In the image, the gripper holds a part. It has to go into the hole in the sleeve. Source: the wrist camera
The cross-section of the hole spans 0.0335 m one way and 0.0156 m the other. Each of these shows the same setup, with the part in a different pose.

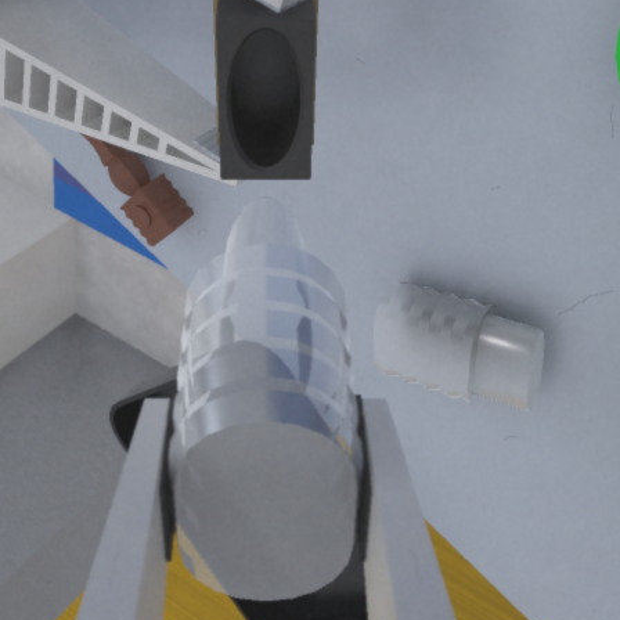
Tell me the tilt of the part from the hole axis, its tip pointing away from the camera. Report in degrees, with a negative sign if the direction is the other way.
0
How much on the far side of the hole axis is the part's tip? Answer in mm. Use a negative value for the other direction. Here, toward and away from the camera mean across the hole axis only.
0.0
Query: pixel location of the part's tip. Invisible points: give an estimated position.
[265, 274]
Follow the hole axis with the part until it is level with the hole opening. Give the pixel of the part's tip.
[265, 103]
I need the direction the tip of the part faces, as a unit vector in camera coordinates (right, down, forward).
[0.00, -0.57, 0.82]

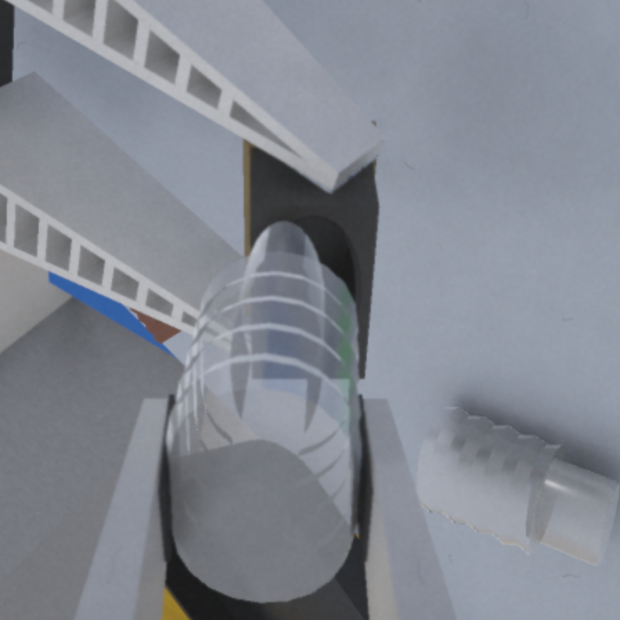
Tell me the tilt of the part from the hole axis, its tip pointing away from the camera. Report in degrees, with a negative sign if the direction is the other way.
+12
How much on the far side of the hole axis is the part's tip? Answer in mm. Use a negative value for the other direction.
-2.1
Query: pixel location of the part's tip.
[283, 303]
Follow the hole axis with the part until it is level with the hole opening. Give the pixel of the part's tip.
[283, 290]
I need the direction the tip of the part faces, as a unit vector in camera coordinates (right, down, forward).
[0.07, -0.43, 0.90]

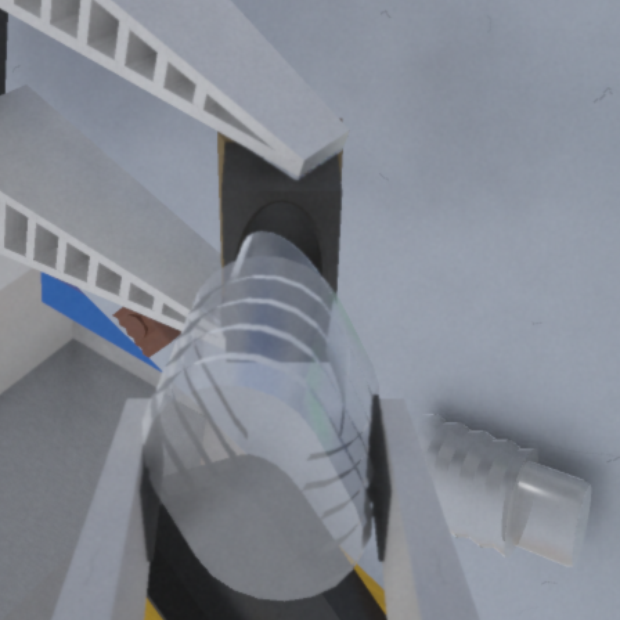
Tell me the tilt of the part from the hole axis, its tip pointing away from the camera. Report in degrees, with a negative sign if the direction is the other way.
+11
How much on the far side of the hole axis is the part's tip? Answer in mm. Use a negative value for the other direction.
-4.5
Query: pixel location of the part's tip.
[296, 308]
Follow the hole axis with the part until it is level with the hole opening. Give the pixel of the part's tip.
[294, 261]
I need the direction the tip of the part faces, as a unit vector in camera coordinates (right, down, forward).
[0.13, -0.40, 0.91]

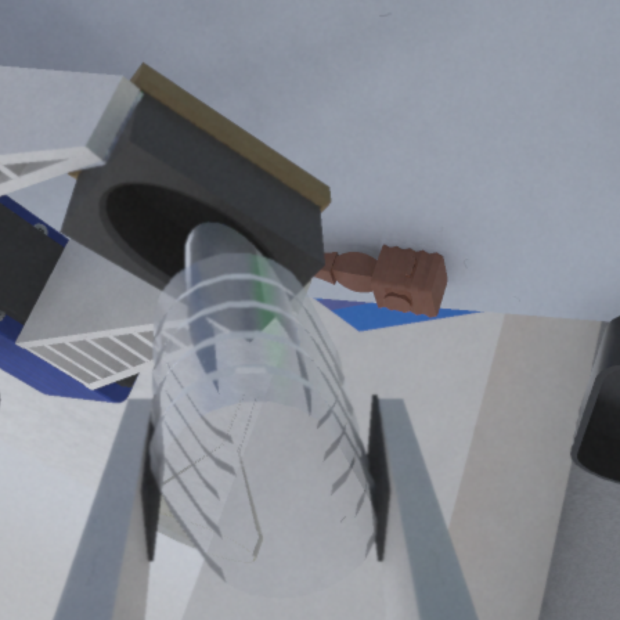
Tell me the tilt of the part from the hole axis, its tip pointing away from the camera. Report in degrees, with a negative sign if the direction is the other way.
+7
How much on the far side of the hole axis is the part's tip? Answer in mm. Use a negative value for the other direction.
+7.8
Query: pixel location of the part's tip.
[242, 295]
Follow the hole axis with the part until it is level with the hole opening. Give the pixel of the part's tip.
[242, 290]
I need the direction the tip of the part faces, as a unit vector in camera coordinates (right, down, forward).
[-0.09, -0.47, 0.88]

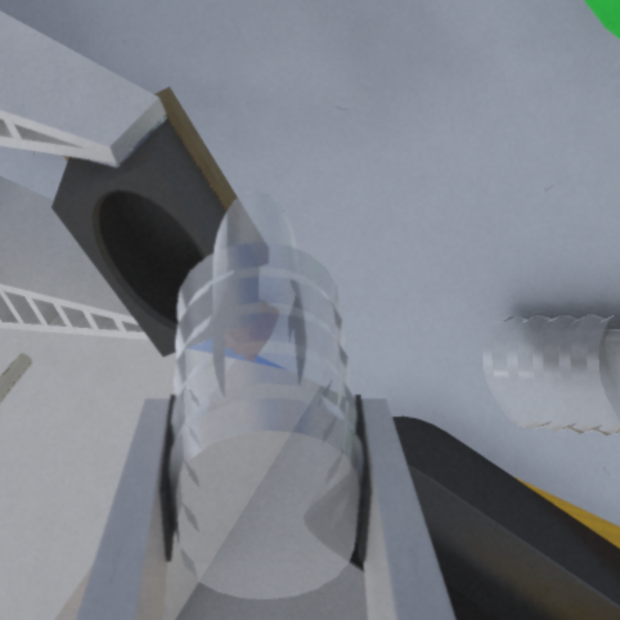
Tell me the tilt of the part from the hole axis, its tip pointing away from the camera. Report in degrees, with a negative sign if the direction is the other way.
-2
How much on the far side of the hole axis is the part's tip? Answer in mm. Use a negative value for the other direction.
-12.0
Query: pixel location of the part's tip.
[255, 266]
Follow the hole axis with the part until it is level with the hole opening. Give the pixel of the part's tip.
[256, 220]
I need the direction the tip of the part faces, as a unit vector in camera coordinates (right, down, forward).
[-0.04, -0.61, 0.79]

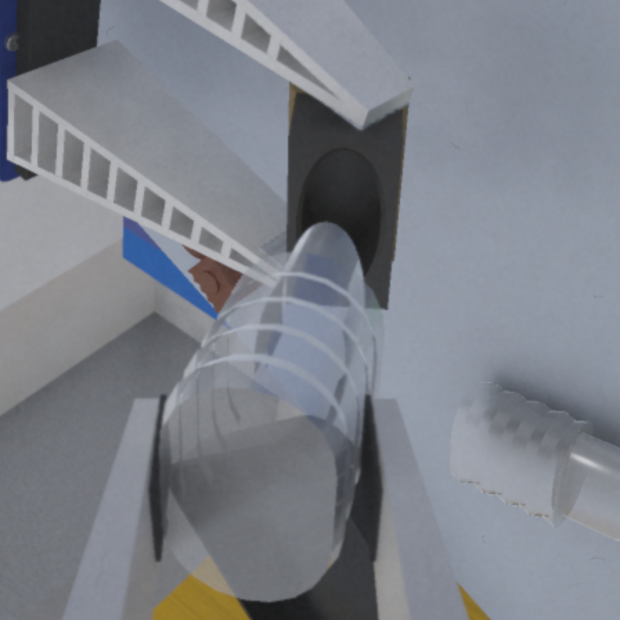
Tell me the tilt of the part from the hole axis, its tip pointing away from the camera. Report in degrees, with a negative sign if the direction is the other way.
+9
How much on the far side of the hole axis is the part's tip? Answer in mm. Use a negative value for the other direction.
-3.2
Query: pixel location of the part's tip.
[324, 304]
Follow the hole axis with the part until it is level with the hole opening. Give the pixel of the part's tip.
[332, 213]
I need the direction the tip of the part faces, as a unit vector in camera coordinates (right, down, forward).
[0.24, -0.43, 0.87]

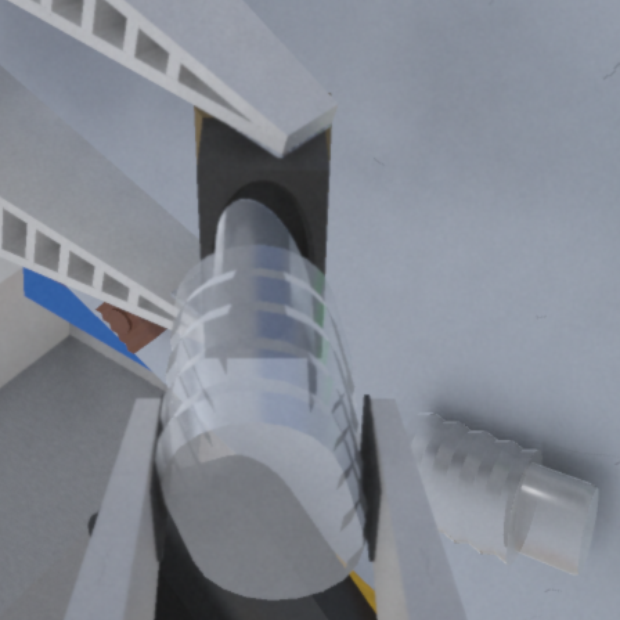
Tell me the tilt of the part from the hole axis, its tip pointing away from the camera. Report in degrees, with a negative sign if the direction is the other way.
0
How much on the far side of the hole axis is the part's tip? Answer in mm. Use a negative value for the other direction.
-0.5
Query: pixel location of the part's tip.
[265, 274]
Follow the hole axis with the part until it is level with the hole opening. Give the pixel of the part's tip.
[265, 268]
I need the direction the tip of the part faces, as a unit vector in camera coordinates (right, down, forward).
[0.00, -0.57, 0.82]

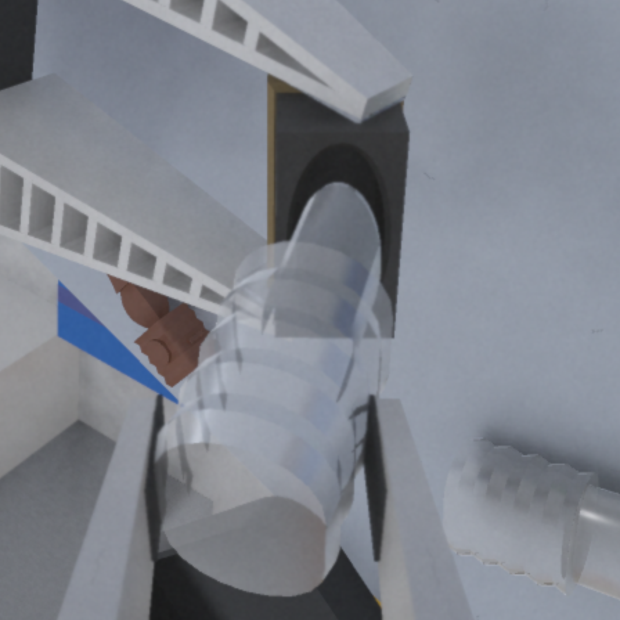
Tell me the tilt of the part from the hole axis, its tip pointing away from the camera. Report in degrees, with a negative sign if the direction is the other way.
-12
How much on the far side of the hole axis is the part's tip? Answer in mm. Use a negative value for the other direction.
-0.1
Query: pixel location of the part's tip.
[340, 255]
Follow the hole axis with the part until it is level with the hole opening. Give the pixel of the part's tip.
[338, 240]
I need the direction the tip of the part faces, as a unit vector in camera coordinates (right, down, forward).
[0.30, -0.66, 0.69]
